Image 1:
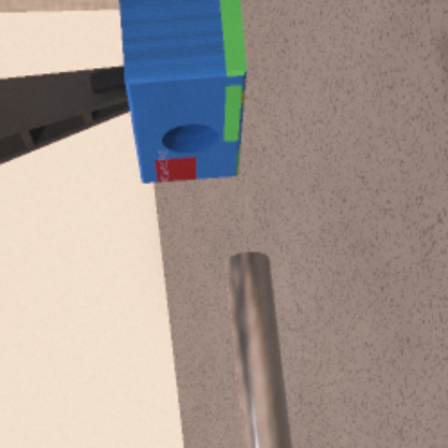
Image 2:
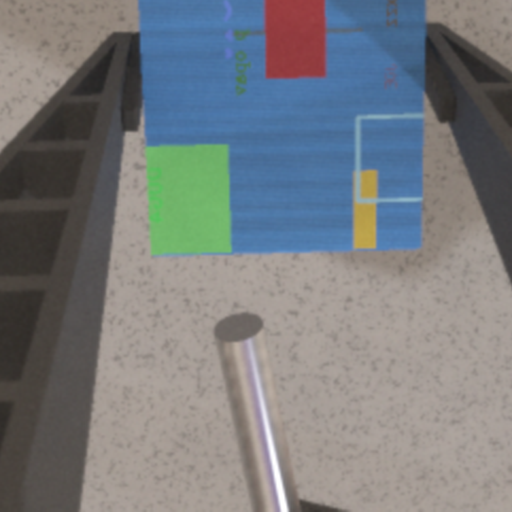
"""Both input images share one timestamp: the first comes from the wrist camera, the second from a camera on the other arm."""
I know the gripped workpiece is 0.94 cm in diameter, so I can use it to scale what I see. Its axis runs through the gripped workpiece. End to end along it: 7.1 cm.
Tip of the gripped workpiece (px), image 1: (247, 263)
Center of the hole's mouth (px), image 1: (190, 139)
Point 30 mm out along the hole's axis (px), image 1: (201, 276)
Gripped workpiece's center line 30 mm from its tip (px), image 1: (262, 396)
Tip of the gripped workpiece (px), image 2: (238, 327)
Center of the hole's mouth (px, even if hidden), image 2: (271, 221)
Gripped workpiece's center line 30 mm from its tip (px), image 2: (267, 465)
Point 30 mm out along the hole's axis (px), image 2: (274, 379)
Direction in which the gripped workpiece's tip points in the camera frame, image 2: [-0.19, -0.95, -0.24]
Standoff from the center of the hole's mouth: 25.7 mm
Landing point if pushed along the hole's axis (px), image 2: (234, 197)
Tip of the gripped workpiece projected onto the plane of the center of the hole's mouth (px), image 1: (237, 149)

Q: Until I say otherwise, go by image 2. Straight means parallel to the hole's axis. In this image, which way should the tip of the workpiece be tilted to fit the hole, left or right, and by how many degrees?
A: Right, 9 degrees

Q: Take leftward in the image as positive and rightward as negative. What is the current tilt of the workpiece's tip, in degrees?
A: 9°

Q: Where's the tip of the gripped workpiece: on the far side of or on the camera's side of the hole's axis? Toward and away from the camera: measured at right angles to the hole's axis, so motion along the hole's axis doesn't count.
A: Far side
